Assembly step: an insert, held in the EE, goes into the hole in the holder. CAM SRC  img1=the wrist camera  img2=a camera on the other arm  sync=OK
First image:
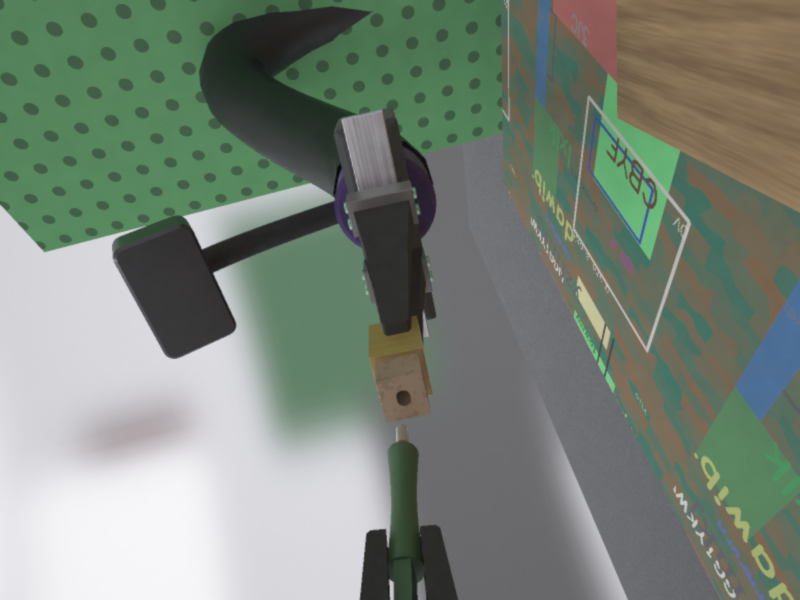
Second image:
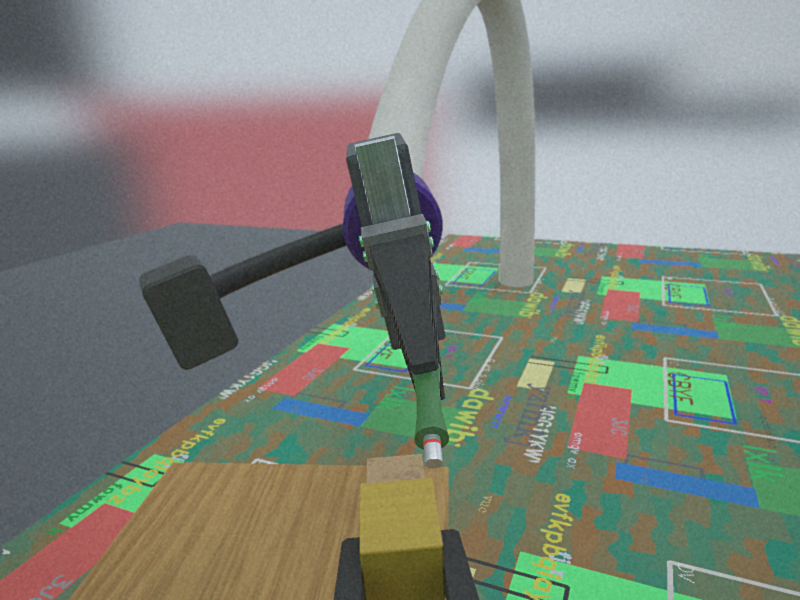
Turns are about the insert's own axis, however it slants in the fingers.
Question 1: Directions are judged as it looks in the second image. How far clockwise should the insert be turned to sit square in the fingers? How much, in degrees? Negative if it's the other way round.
-8
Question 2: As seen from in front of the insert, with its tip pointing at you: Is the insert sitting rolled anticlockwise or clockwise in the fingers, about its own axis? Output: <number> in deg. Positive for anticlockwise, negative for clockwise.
-8
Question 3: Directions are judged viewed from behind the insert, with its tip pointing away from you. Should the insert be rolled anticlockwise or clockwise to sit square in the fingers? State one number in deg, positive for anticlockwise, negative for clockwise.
-8
